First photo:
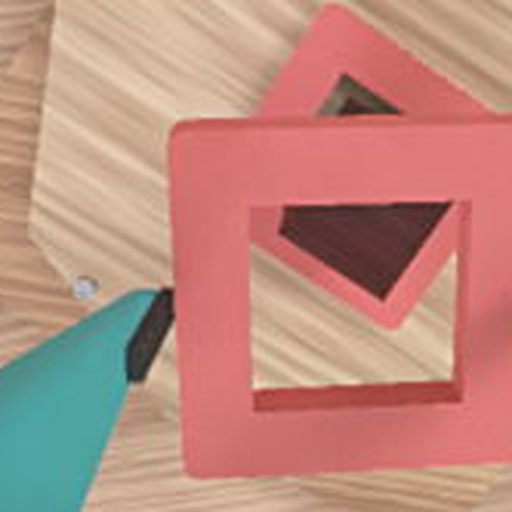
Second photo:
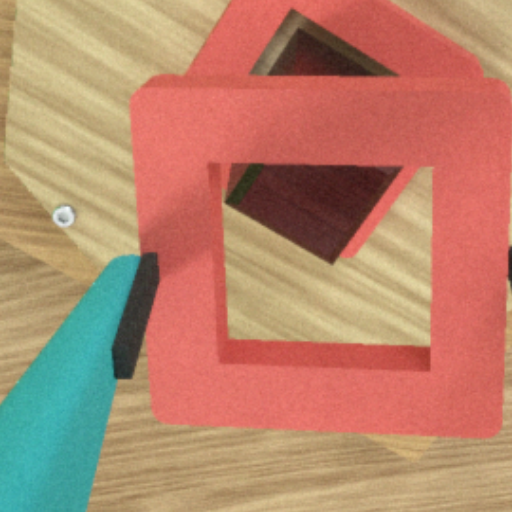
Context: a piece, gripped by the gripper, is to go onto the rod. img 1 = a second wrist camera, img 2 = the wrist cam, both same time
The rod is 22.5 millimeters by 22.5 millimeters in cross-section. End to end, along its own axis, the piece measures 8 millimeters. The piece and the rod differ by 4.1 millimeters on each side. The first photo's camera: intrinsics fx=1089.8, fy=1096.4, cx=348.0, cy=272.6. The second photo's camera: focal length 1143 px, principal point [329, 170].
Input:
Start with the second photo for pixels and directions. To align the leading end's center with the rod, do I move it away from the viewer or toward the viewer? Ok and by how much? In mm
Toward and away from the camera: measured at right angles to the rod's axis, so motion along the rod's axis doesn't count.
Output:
away, 3.7 mm
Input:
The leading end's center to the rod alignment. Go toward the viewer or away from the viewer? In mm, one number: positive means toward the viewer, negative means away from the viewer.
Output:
-3.7
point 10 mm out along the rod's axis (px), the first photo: [367, 232]
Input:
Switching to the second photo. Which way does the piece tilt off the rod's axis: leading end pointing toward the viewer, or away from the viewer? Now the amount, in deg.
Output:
away, 4°
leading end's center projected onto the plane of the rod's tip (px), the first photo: [352, 239]
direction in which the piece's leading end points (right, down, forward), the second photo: [0.11, -0.31, 0.94]
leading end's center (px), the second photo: [327, 247]
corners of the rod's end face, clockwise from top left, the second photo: [296, 119], [388, 174], [329, 256], [238, 204]
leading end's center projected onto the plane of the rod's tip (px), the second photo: [326, 169]
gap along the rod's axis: 30.1 mm
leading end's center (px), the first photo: [353, 289]
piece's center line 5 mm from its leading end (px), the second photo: [323, 261]
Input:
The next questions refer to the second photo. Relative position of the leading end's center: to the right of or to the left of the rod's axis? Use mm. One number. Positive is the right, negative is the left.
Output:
2.3
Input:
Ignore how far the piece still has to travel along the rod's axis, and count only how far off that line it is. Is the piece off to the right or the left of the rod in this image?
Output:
The right
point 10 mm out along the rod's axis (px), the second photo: [312, 213]
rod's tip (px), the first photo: [366, 219]
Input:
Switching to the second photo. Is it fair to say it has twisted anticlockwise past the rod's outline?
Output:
Yes
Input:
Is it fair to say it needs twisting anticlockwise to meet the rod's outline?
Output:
No
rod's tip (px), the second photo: [313, 189]
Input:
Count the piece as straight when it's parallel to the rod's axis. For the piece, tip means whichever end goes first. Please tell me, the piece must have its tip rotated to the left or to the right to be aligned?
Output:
To the left.
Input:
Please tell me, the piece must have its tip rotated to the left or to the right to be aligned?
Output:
To the left.
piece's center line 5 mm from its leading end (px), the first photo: [357, 301]
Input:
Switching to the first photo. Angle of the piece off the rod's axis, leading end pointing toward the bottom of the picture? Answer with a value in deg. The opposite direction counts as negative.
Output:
-4
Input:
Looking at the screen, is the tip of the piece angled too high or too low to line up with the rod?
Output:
Too high
